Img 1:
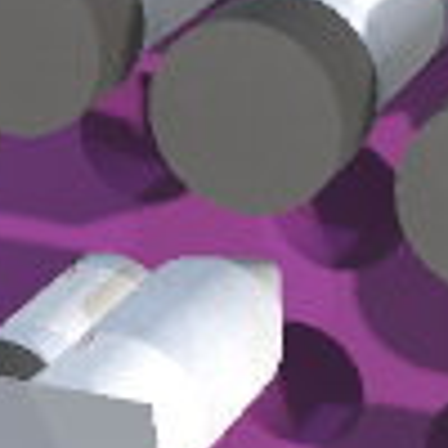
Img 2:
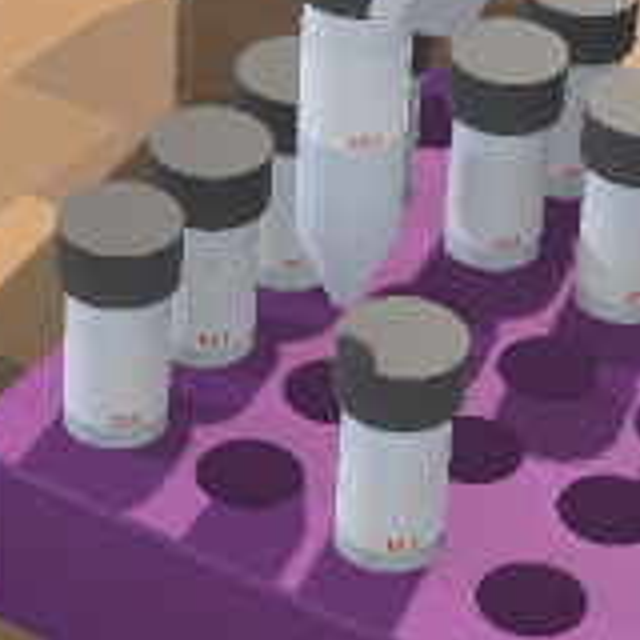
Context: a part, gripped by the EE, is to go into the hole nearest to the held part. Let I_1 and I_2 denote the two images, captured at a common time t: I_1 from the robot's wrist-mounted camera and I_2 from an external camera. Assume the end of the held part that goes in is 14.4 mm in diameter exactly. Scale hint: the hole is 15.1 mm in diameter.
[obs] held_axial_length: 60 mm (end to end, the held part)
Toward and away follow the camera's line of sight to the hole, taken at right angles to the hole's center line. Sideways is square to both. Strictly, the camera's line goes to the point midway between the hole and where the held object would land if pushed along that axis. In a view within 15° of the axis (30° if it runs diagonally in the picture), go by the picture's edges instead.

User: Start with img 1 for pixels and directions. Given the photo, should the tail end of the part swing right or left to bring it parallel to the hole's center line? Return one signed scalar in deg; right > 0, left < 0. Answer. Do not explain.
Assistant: 0

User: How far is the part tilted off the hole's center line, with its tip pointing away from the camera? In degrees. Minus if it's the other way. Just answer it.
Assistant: 0

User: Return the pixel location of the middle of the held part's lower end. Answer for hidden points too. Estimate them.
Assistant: (262, 275)

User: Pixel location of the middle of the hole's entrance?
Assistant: (336, 203)

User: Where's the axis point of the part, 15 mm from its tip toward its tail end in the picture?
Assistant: (198, 339)

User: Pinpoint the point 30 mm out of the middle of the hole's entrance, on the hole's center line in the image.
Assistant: (218, 326)

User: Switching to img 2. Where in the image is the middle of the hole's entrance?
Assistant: (335, 391)

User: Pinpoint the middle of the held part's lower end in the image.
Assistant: (343, 299)

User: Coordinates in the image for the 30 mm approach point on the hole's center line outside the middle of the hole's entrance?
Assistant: (346, 218)

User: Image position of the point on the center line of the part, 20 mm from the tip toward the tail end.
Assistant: (349, 180)

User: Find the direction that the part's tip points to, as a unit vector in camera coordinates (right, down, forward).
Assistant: [-0.03, 0.81, 0.58]

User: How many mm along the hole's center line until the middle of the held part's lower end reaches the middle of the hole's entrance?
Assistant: 17.2 mm

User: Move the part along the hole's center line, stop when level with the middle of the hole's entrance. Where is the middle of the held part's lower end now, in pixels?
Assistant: (337, 396)

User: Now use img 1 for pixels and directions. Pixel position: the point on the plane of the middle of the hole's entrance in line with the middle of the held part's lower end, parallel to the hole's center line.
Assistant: (327, 208)
